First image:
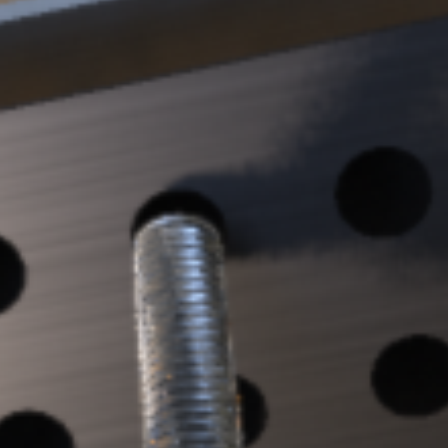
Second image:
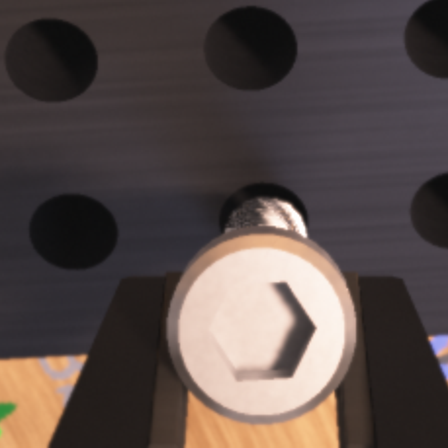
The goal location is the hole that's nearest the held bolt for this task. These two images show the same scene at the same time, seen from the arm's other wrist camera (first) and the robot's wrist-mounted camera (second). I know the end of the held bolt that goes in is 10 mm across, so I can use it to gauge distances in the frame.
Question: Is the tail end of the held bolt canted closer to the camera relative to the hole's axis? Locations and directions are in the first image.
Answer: No
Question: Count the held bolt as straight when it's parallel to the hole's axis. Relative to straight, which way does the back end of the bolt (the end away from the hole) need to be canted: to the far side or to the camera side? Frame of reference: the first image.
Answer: Camera side
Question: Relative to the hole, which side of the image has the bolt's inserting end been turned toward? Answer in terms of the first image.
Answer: Left
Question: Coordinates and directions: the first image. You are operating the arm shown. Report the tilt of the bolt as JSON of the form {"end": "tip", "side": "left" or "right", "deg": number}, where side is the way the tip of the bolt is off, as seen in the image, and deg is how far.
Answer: {"end": "tip", "side": "left", "deg": 4.9}
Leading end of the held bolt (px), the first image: (177, 243)
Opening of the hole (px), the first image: (179, 234)
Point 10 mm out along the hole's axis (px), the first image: (177, 268)
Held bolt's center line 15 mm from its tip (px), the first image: (185, 346)
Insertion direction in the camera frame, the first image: [0.00, -0.37, 0.93]
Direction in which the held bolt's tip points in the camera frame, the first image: [-0.07, -0.72, 0.69]
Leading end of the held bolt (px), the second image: (264, 237)
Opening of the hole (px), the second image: (263, 221)
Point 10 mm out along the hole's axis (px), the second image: (263, 266)
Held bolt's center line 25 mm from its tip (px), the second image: (263, 266)
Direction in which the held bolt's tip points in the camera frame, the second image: [0.01, 0.05, 1.00]
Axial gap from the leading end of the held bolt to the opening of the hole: 3.3 mm
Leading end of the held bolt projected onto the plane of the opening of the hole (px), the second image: (264, 223)
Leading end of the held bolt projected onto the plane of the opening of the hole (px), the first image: (177, 232)
